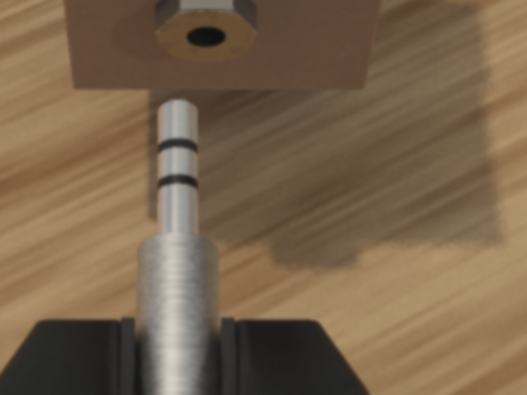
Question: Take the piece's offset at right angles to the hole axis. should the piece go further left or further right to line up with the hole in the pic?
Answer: further right
